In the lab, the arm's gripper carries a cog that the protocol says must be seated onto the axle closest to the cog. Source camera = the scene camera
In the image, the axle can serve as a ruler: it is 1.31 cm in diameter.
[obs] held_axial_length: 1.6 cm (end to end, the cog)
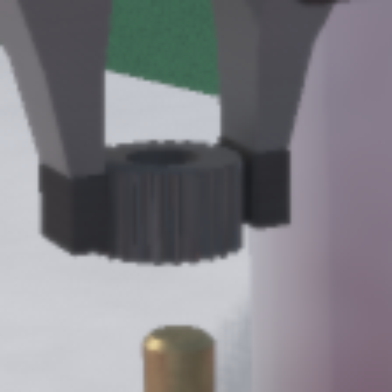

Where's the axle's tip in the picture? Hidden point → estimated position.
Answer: (178, 333)
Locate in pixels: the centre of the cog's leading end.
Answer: (165, 245)
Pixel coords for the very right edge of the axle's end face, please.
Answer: (206, 333)
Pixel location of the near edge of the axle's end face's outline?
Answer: (178, 342)
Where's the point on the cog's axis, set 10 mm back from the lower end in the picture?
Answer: (164, 191)
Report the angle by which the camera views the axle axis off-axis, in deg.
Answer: 73 degrees
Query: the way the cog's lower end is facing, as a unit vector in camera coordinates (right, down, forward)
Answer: [0.02, 1.00, 0.08]
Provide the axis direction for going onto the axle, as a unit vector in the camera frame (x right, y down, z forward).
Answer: [0.03, 0.99, 0.10]
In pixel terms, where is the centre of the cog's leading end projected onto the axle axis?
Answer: (176, 247)
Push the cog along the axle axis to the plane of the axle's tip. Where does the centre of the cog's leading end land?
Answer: (167, 330)
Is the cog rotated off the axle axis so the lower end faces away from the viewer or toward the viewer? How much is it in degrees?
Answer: Toward, 1 degree
